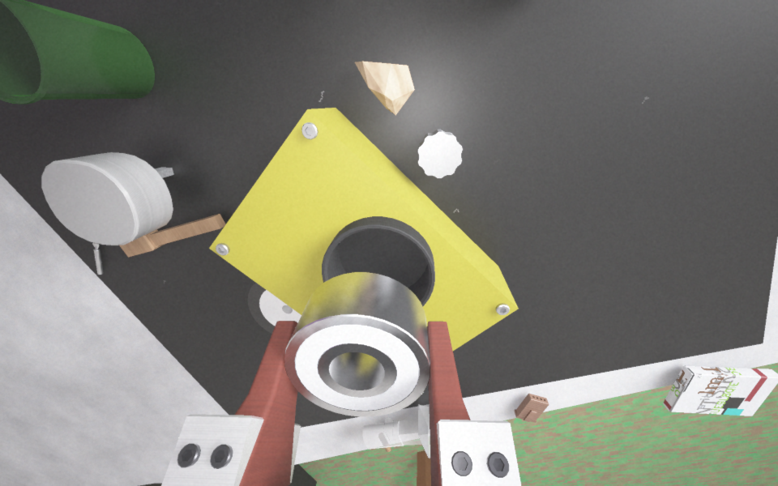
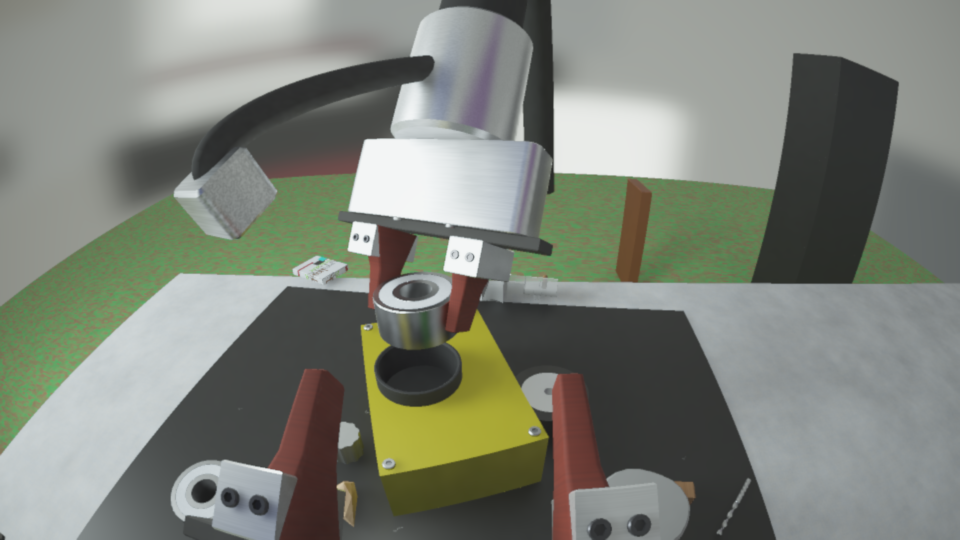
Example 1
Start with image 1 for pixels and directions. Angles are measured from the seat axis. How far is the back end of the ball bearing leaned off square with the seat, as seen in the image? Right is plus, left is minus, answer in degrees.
3°
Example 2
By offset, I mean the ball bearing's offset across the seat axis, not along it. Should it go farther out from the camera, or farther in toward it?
Farther in toward the camera, 4.6 mm.
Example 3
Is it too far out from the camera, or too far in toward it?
Too far out from the camera, 4.6 mm.
